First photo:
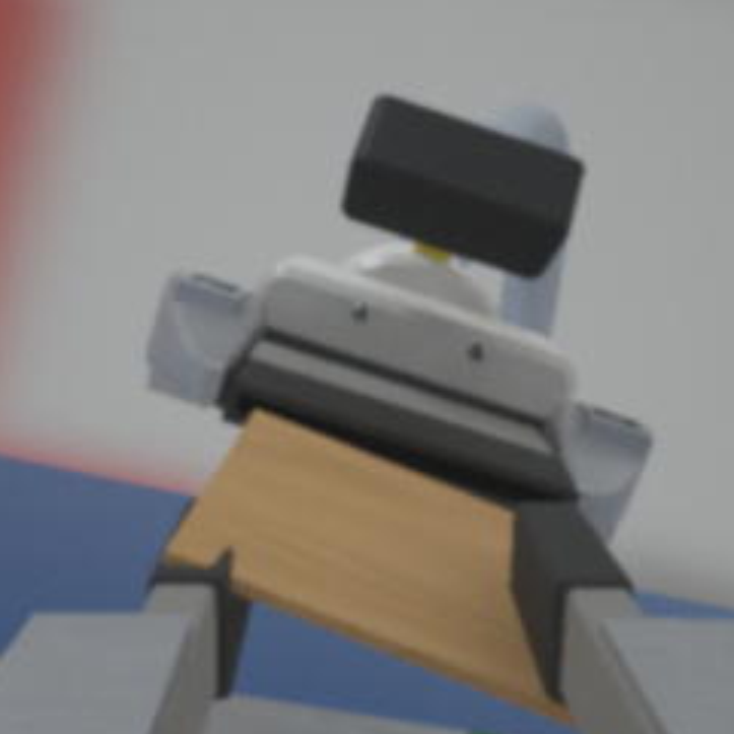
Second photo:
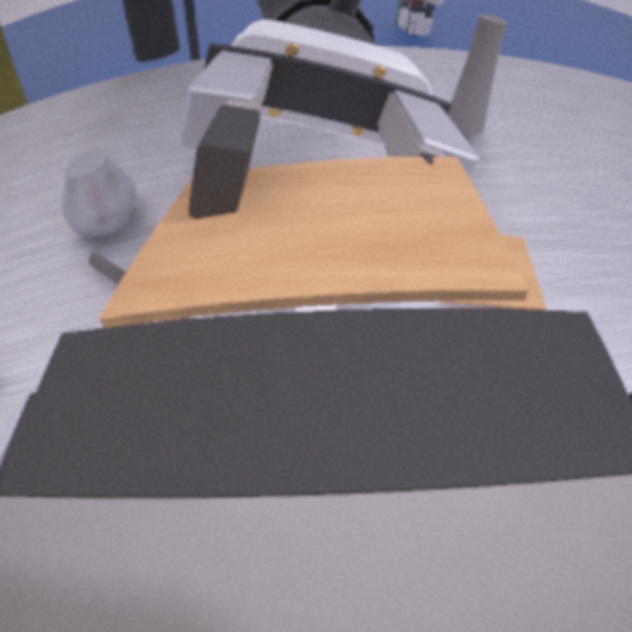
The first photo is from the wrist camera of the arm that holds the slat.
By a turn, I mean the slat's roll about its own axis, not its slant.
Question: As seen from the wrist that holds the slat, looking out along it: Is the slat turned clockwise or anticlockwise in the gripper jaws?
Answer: Clockwise
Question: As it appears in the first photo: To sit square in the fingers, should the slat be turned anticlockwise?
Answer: Yes
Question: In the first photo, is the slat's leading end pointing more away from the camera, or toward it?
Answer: Away
